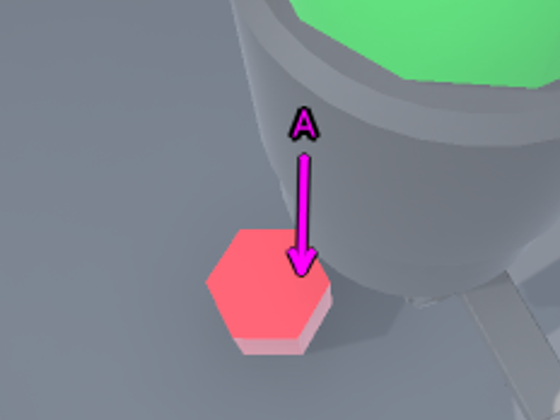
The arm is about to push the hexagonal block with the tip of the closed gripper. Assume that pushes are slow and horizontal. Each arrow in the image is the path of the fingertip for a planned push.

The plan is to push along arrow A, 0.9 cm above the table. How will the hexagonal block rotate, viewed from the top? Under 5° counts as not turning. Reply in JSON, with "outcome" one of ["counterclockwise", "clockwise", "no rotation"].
{"outcome": "clockwise"}
